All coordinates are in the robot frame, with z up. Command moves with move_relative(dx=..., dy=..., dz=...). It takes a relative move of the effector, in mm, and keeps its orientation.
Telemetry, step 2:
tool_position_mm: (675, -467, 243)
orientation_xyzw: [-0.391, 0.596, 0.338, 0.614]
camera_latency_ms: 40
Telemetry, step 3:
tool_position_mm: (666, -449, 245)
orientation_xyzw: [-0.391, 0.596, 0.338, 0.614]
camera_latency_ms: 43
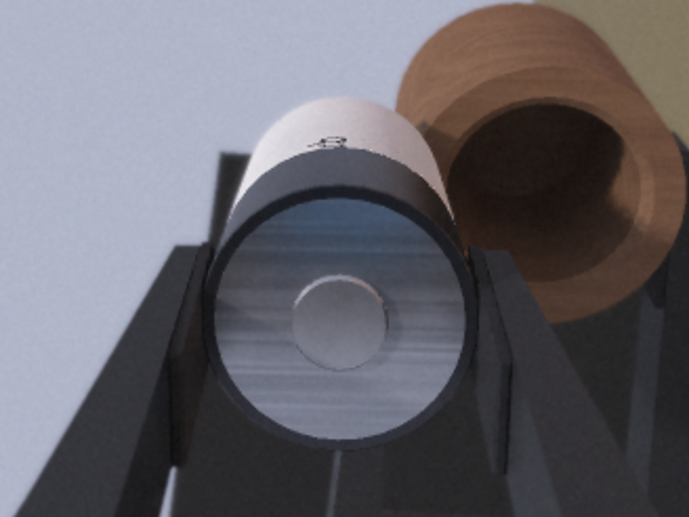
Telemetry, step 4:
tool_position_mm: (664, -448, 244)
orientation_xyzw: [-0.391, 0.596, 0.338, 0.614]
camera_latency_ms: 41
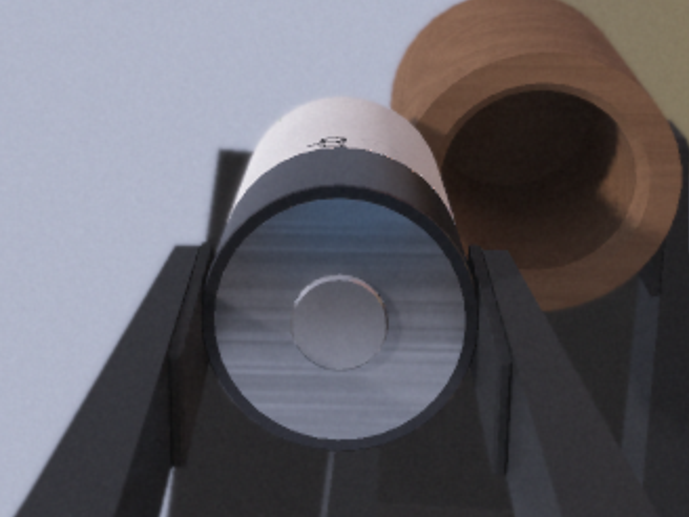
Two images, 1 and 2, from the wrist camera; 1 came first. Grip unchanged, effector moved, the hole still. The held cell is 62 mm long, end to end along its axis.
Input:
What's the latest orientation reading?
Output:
[-0.391, 0.596, 0.338, 0.614]

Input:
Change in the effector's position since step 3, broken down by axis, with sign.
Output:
(-2, 1, -1)
